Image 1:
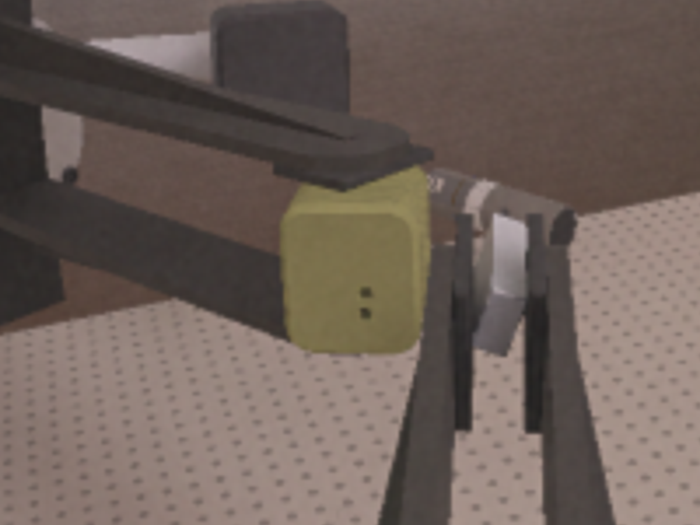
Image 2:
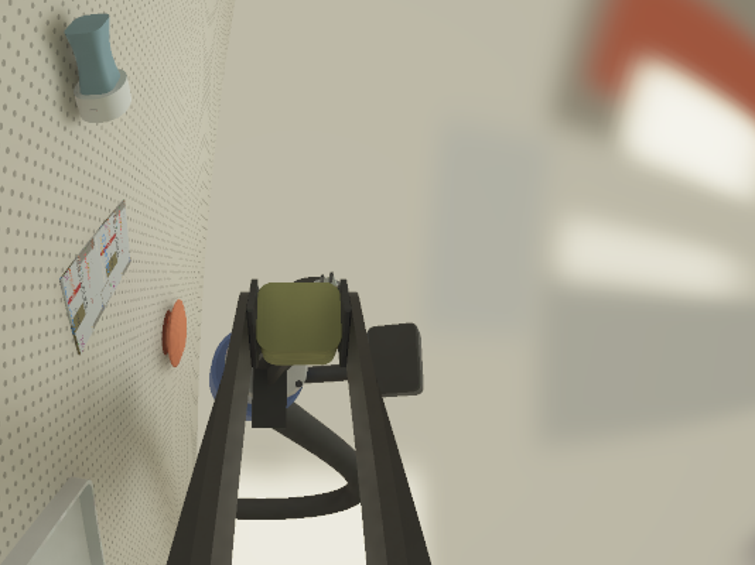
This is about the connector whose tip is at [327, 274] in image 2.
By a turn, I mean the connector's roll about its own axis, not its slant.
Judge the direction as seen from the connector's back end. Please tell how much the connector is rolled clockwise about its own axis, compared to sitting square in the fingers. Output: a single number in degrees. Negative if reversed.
18.7
